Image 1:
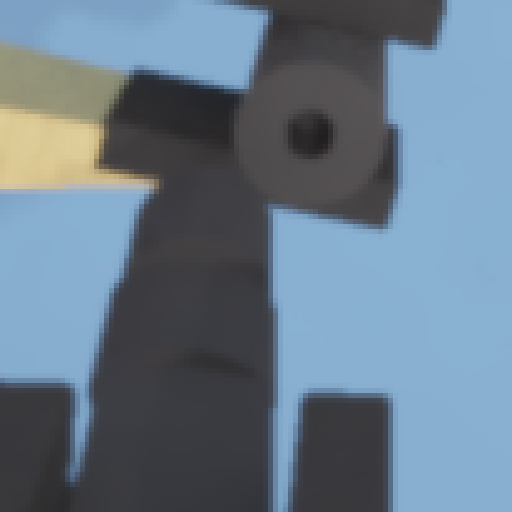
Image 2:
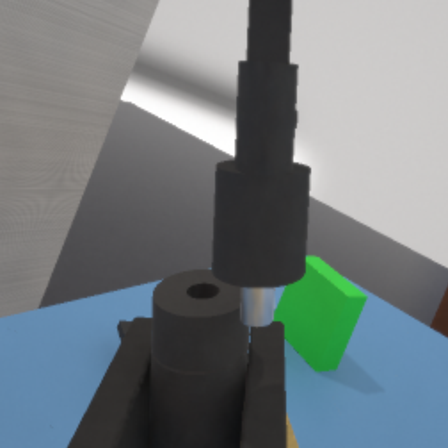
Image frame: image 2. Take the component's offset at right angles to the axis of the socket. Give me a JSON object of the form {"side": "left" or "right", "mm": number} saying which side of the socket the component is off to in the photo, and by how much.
{"side": "right", "mm": 6.7}

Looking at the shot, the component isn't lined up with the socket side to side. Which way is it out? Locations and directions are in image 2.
Right

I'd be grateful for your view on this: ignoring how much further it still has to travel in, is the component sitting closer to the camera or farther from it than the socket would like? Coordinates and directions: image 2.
closer

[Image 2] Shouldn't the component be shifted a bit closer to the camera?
No

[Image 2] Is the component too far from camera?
No

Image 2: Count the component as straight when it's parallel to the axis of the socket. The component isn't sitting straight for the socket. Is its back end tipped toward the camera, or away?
Away

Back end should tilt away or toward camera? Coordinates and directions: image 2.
toward

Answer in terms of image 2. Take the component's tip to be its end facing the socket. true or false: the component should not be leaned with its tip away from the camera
false
